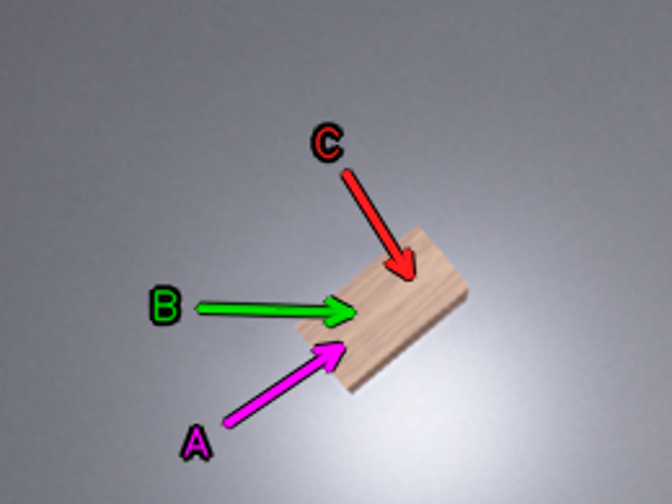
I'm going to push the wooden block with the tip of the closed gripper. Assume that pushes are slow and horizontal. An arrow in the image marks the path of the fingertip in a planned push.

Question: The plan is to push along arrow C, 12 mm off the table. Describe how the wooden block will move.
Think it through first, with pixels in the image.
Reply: The push goes from (346, 173) to (409, 275).
In the image, it goes mostly down.
The center of mass is at (383, 313).
The push's line passes right of the center of mass.
Pushing down, right of the center of mass, turns it clockwise.
Answer: It slides, and turns clockwise by about 15° (seen from above).
